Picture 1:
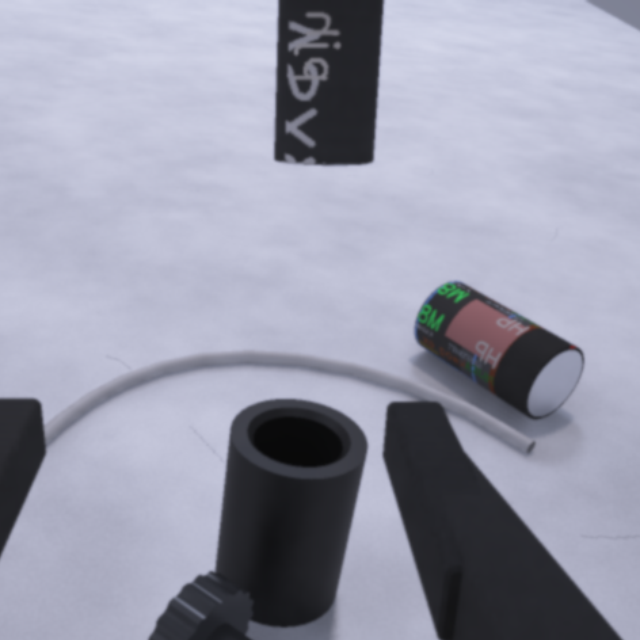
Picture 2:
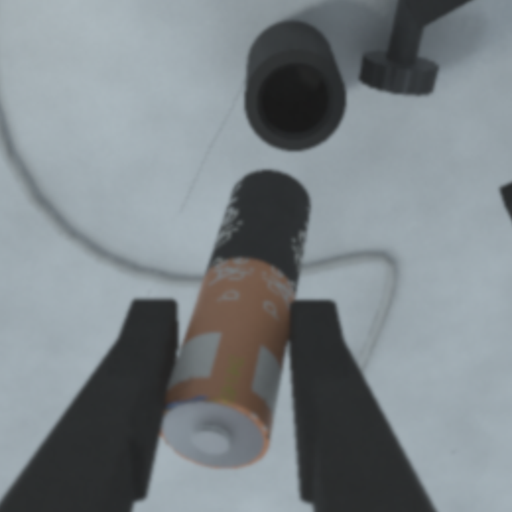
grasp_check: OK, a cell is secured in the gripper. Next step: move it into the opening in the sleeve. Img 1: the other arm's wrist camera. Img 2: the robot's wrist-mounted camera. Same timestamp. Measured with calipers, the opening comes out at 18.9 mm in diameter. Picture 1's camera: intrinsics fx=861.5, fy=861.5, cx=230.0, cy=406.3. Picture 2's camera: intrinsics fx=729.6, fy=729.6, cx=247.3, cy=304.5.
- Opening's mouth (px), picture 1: x=299, y=436
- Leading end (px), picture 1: x=323, y=162
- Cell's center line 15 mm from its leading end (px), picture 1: x=327, y=75
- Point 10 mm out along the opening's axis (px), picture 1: x=305, y=395
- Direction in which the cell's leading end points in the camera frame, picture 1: [-0.01, 0.94, 0.34]
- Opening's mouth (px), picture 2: x=295, y=102
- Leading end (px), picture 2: x=270, y=204
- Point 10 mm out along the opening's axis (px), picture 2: x=296, y=112
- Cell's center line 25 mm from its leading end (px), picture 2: x=252, y=275
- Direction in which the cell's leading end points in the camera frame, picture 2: [0.17, -0.67, 0.73]
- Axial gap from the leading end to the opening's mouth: 54 mm
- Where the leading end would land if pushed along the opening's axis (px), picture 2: x=268, y=127
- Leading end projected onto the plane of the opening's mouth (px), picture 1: x=286, y=408

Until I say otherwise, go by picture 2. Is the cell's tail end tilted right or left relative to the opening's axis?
Left

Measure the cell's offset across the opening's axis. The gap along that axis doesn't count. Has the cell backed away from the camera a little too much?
Yes

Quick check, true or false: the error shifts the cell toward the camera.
False

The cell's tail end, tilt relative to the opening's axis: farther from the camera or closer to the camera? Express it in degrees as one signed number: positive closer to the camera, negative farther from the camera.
-10

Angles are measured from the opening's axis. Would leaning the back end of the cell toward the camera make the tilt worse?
No

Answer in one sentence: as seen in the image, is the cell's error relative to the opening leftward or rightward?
Its error is leftward.

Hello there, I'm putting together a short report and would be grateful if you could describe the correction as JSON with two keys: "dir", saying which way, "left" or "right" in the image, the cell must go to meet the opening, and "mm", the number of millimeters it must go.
{"dir": "right", "mm": 8}

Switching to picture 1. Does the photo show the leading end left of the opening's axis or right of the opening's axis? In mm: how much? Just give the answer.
3 mm left
